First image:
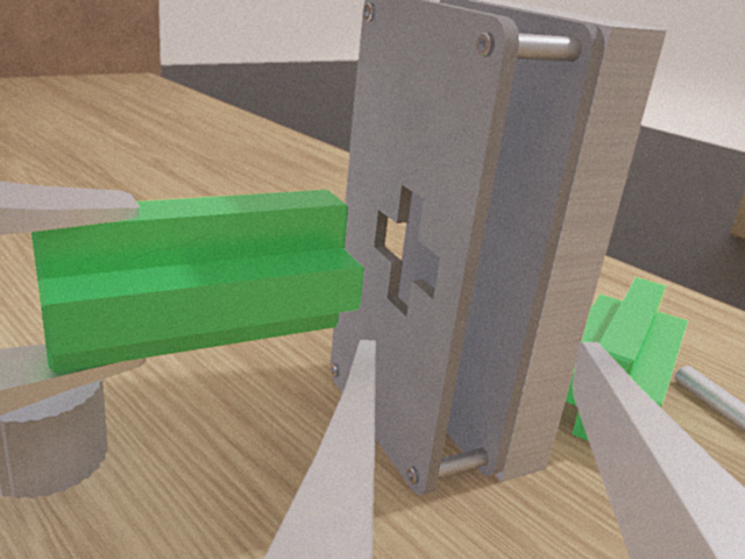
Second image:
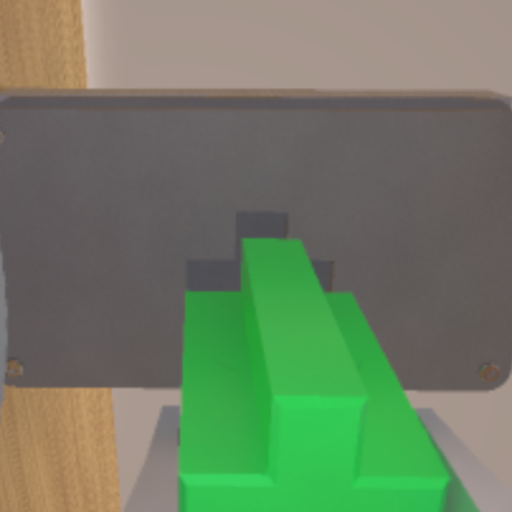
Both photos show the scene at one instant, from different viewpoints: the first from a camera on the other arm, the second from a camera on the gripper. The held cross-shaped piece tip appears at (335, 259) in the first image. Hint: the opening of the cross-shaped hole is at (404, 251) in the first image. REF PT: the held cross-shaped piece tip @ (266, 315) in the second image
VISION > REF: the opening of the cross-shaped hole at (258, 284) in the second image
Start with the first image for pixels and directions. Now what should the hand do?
It's lined up and straight, so slide it straight in.
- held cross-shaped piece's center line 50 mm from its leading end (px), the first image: (123, 282)
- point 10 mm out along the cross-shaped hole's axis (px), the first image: (369, 255)
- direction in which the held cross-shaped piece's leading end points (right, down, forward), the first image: [0.89, -0.12, 0.44]
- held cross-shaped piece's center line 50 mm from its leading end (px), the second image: (295, 446)
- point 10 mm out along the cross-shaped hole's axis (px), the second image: (262, 299)
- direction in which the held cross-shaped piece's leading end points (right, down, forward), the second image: [0.02, -0.40, 0.92]
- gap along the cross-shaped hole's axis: 19.4 mm
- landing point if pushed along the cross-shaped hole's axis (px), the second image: (258, 284)
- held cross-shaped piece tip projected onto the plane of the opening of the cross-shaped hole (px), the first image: (404, 252)
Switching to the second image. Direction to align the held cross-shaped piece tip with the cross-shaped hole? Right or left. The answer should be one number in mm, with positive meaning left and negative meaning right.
-0.1
